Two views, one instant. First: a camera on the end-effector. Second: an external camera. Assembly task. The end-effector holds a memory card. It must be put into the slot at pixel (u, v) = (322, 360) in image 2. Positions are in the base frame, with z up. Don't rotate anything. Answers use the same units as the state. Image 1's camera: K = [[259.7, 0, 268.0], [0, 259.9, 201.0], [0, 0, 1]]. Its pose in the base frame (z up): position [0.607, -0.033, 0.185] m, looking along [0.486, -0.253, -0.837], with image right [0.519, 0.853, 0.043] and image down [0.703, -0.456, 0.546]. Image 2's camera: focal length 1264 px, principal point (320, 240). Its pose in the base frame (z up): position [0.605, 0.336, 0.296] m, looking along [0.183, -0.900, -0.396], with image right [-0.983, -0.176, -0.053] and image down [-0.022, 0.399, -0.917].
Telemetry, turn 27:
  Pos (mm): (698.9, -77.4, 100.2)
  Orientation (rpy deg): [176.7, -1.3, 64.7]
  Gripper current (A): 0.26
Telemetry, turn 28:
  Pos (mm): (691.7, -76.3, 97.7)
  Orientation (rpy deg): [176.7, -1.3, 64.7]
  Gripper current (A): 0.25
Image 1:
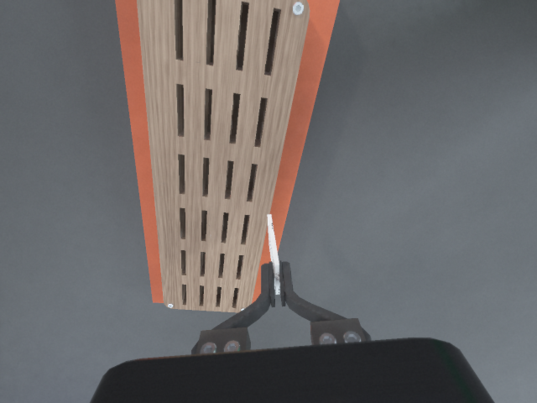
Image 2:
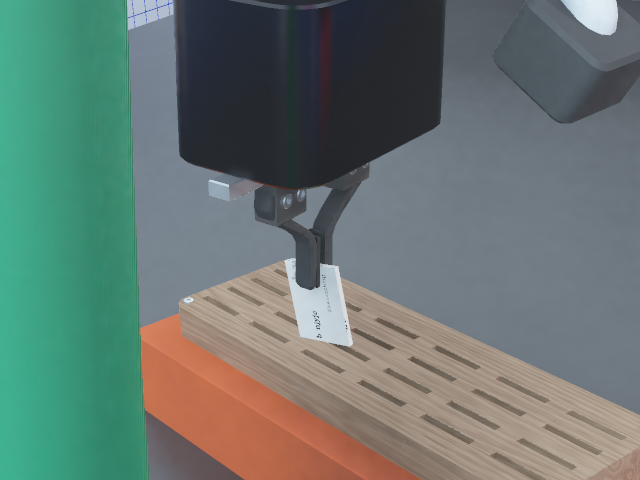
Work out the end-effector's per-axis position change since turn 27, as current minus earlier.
(-7.2, 1.1, -2.5)
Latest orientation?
[176.7, -1.3, 64.7]
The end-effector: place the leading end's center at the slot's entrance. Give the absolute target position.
(698.2, -98.0, 77.0)
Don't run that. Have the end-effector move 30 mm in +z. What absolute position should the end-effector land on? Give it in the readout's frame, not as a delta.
(691.7, -76.3, 127.7)
